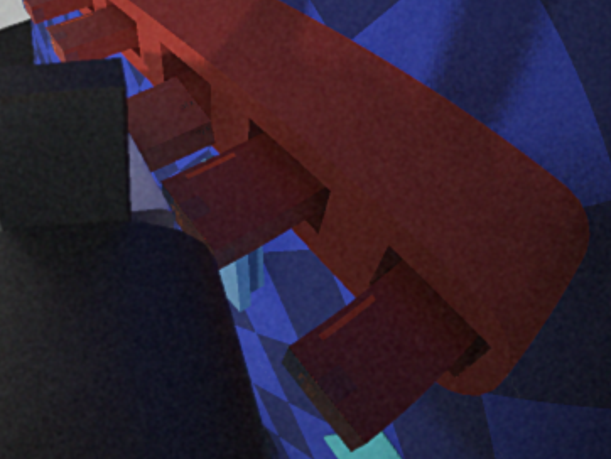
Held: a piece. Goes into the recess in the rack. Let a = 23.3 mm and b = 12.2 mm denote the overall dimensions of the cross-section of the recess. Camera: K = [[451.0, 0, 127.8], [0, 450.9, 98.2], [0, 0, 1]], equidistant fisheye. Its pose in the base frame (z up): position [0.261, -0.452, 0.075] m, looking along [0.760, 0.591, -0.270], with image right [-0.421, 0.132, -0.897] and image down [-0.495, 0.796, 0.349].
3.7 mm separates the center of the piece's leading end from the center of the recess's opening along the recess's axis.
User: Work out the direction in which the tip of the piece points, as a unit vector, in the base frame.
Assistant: [-0.12, -0.14, -0.98]
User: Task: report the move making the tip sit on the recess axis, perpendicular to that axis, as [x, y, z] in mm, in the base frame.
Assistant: [10.8, 0.5, 0.0]
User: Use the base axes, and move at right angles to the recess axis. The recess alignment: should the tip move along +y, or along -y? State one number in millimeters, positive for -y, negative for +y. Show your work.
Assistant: Move toward the bottom of the picture ≈ -6.6 mm, along [-0.65, 0.76, 0.00]
Move to the far side ≈ 8.5 mm, along [0.76, 0.65, 0.00]
y: -6.6 × 0.76 + 8.5 × 0.65 = 0.5 mm
So: -0.5
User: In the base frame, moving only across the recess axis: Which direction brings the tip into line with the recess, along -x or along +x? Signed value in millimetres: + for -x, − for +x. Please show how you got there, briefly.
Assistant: Move toward the bottom of the picture ≈ -6.6 mm, along [-0.65, 0.76, 0.00]
Move to the far side ≈ 8.5 mm, along [0.76, 0.65, 0.00]
x: -6.6 × -0.65 + 8.5 × 0.76 = 10.8 mm
So: -10.8
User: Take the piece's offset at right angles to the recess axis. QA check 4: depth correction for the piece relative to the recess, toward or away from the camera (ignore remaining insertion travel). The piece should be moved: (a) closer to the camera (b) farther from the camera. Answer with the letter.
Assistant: b
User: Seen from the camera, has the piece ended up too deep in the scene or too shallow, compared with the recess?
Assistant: Too shallow
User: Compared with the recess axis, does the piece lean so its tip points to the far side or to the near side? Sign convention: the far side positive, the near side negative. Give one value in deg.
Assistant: -10
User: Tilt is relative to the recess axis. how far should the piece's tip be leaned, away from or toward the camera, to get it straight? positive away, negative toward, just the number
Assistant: +10°
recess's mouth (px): (184, 82)
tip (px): (195, 108)
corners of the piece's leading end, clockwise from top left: (176, 76), (211, 120), (215, 143), (181, 98)
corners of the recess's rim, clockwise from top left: (159, 41), (210, 84), (211, 127), (163, 80)
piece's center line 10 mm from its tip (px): (154, 126)
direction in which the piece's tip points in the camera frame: [0.91, -0.39, 0.10]
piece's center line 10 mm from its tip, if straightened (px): (155, 125)
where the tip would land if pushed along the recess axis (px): (209, 102)
